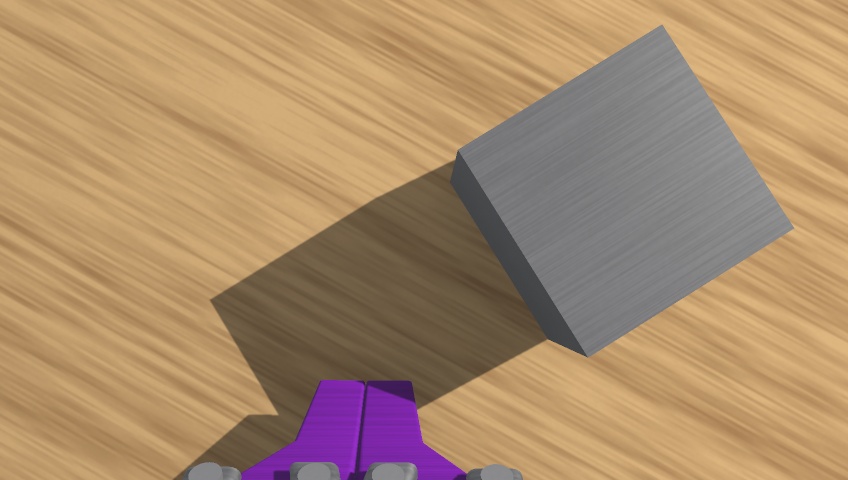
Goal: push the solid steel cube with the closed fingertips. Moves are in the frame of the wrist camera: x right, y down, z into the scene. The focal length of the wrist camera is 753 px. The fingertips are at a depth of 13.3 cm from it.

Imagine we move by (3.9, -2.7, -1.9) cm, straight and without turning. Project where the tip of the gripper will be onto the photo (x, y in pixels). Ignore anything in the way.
(617, 281)

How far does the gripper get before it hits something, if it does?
About 2.3 cm

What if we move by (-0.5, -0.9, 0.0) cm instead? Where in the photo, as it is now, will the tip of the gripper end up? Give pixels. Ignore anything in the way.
(337, 373)
